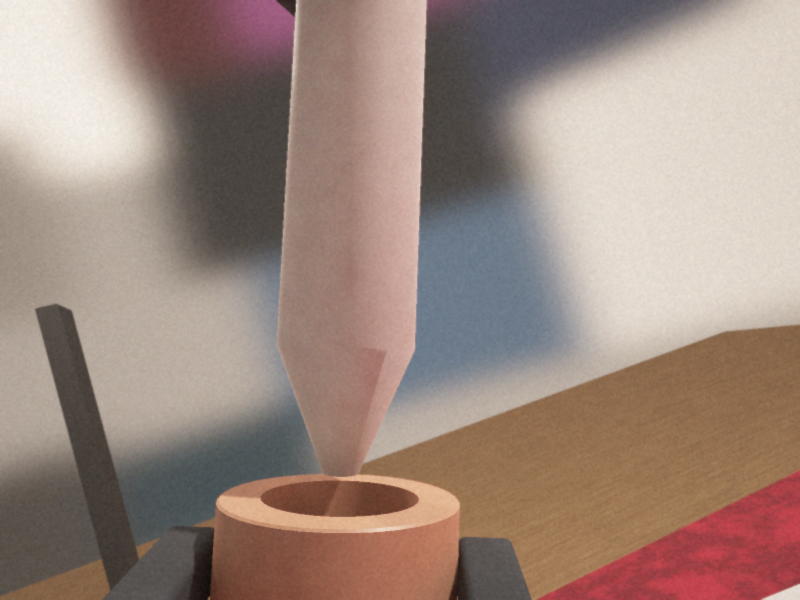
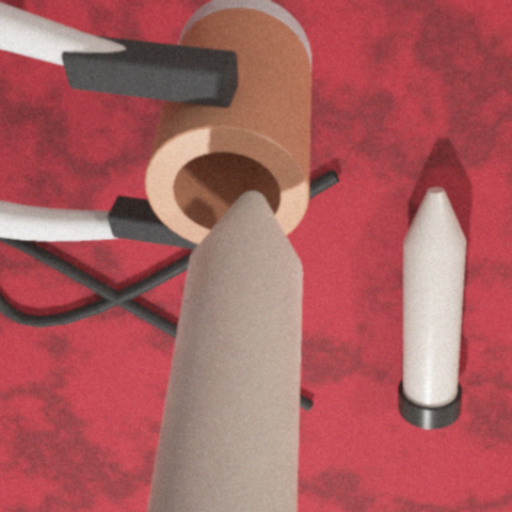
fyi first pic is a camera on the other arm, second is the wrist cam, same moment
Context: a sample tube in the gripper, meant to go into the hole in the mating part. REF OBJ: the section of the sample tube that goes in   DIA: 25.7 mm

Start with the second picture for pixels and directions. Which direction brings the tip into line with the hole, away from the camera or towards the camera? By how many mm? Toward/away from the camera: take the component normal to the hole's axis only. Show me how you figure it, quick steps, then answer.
The second picture: tip at (252, 200), hole at (227, 195)
The first picture: tip at (340, 473), hole at (340, 496)
Let g be the gap along the axis, d the offset away from the second picture's camera, and s the offset to the right in the second picture
s ≈ 6.4 mm
In the second picture it looks 0.4 mm out along the axis: 0.68 g + 0.73 d - 0.02 s = 0.4
In the first picture it looks 4.0 mm out along the axis: 0.98 g - 0.05 d + 0.21 s = 4.0
Solving: g = 2.6 mm, d = -1.7 mm
Final answer: away, 1.7 mm

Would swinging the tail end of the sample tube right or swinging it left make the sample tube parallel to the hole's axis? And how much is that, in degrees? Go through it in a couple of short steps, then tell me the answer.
Tip at (252, 200)
50 mm back along its center line: (235, 372)
If it were straight, that would be at (235, 372)
The difference has a component of 0.0 px left
At about 5.0 px/mm, that's 0.0 / 5.0 = 0.0 mm
Its tail end leans asin(0.0 / 50) = 0° that way
Final answer: 0°

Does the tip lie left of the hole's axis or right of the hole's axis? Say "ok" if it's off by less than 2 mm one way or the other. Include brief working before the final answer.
Tip at (252, 200), hole at (227, 195)
Gap along the axis ≈ 2.6 mm
Pushed straight in, it lands at (253, 193)
Its miss has a component of 25.7 px right
Scale that way ≈ 4.01 px/mm
Offset = 25.7 / 4.01 = 6.4 mm
Final answer: right
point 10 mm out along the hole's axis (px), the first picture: (343, 437)
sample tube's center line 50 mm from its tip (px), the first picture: (352, 207)
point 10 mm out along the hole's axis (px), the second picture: (223, 223)
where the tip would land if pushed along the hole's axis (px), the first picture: (339, 488)
